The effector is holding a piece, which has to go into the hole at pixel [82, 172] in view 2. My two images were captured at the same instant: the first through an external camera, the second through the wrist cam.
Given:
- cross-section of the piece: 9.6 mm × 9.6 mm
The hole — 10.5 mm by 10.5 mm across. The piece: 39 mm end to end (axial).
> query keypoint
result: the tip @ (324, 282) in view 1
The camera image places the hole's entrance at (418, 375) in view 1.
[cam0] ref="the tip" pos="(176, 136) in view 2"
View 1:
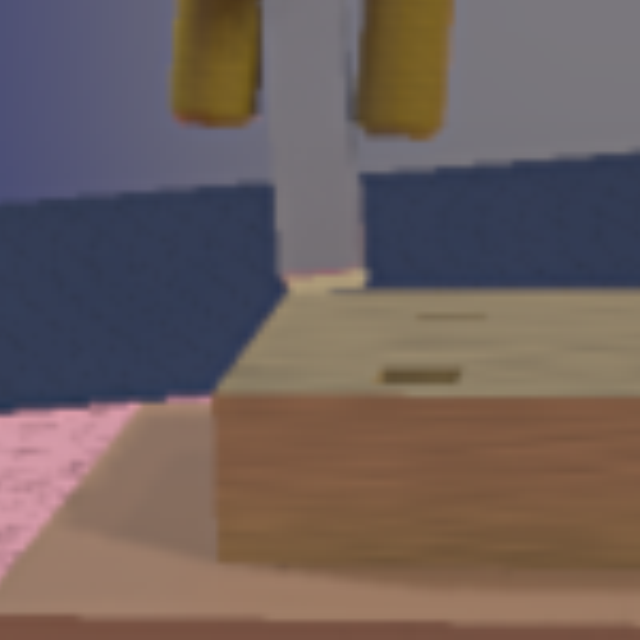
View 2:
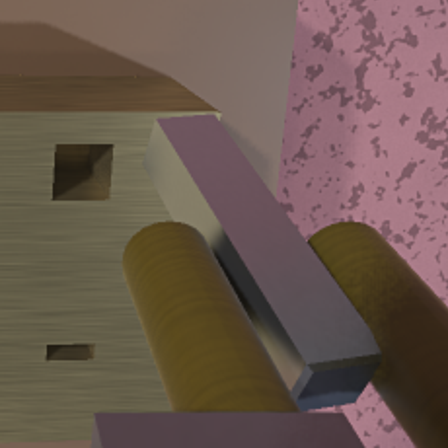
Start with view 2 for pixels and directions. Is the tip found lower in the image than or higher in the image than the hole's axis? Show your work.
Tip at (176, 136), hole at (82, 172)
Gap along the axis ≈ 14.4 mm
Pushed straight in, it lands at (141, 105)
Its miss has a component of 65.2 px up in the image
Scale that way ≈ 5.42 px/mm
Offset = 65.2 / 5.42 = 12.0 mm
=> Higher
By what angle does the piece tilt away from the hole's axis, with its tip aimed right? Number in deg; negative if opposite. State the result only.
-5
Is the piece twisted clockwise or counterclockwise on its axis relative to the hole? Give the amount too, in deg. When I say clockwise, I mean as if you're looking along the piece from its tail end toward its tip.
Counterclockwise, 2°
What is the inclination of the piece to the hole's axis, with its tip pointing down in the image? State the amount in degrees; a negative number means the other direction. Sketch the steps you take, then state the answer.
Tip at (176, 136)
30 mm back along its center line: (289, 315)
If it were straight, that would be at (287, 235)
The difference has a component of 93.6 px down in the image
At about 7.98 px/mm, that's 93.6 / 7.98 = 11.7 mm
Its tail end leans asin(11.7 / 30) = 23° that way, so its tip points up in the image
=> -23
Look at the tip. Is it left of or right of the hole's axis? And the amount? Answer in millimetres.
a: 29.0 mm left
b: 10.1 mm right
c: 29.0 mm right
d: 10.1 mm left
b
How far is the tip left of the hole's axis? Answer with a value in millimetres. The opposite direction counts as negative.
-10.1
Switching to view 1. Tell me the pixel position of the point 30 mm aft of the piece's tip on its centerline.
(307, 47)
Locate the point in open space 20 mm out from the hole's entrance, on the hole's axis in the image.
(415, 219)
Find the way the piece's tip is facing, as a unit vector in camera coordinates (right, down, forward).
[0.05, 0.98, -0.18]
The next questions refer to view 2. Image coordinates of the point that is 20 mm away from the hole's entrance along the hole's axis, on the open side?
(121, 229)
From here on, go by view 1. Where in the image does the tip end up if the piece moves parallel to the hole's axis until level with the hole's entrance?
(327, 396)
